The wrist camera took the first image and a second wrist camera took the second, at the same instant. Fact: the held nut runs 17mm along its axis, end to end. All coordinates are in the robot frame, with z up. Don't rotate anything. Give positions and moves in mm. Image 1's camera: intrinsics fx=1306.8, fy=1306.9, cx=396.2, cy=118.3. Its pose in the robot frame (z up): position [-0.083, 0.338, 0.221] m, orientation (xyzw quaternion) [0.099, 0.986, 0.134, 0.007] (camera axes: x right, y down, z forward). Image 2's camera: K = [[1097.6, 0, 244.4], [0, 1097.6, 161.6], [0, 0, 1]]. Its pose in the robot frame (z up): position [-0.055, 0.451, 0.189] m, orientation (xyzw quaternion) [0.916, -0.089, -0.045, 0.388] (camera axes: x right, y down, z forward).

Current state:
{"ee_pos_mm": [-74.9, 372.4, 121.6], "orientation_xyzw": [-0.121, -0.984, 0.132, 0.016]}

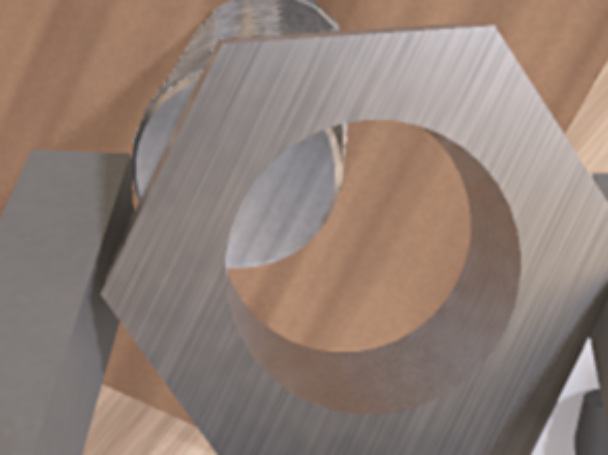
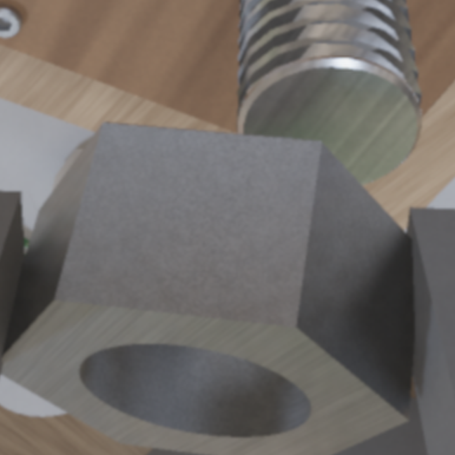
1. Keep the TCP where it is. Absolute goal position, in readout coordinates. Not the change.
[-74.9, 372.4, 121.6]
